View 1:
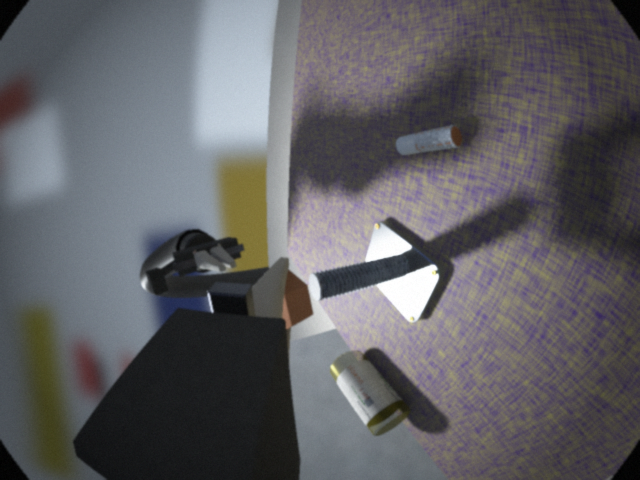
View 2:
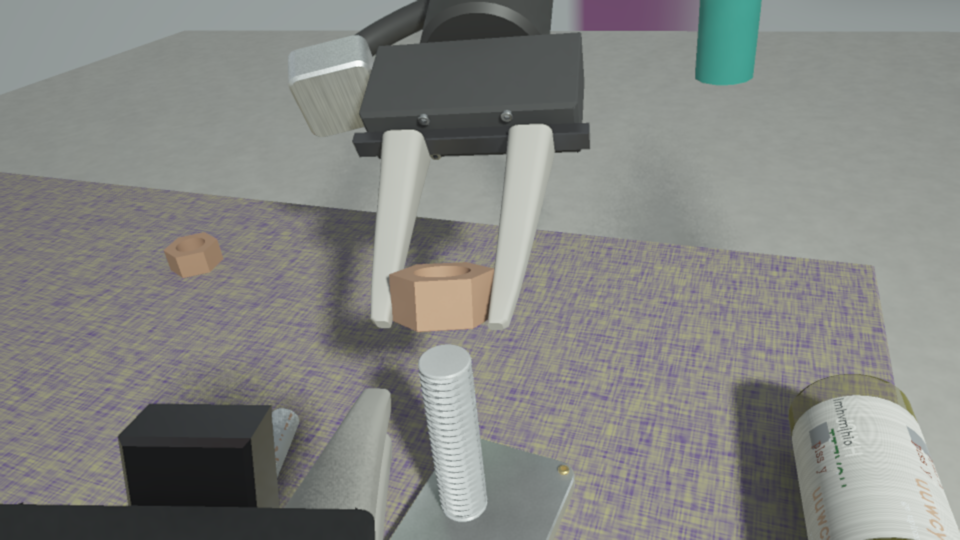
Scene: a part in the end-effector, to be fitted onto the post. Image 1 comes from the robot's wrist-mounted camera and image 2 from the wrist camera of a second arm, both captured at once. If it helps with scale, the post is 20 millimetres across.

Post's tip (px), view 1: [314, 287]
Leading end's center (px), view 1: [294, 296]
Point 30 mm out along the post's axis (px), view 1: [270, 296]
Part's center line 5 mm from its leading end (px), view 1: [287, 299]
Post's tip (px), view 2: [444, 360]
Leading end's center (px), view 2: [444, 318]
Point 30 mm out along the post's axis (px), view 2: [434, 291]
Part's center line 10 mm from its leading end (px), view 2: [443, 290]
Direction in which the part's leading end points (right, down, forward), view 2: [0.04, 0.98, 0.19]
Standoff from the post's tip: 1.57 cm
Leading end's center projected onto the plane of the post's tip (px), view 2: [449, 353]
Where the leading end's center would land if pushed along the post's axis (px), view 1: [317, 291]
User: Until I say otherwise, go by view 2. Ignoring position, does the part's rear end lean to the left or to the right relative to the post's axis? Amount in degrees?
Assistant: Right, 4.8°
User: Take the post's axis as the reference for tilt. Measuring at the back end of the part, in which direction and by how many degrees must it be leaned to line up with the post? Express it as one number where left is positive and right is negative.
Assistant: +4.8°
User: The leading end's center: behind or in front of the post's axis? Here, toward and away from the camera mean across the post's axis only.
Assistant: Behind
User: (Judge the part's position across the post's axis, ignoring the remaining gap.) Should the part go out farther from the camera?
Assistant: No
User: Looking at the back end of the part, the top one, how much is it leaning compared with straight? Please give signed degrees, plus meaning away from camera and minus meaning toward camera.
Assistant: +20.4°
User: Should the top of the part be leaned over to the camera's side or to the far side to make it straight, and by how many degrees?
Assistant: To the camera's side, 20.4 degrees.
